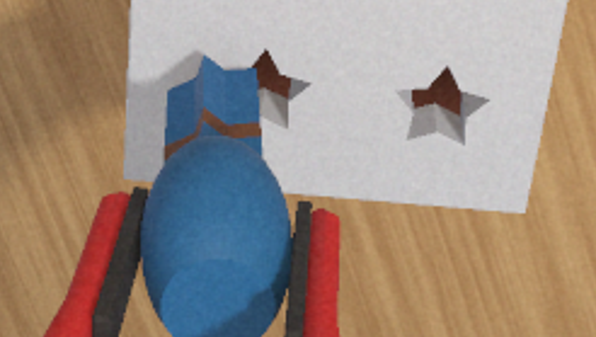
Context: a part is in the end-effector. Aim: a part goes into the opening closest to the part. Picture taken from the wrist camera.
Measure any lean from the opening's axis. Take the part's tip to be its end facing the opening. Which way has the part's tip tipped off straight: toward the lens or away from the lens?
Toward the lens, by 2.9°.
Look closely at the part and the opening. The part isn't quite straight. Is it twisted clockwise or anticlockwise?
anticlockwise
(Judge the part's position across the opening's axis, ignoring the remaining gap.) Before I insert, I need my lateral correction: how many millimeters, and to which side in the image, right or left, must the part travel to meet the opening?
7 mm, right
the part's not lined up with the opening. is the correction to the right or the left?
to the right
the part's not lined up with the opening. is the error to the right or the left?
to the left
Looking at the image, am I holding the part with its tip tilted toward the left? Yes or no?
Yes
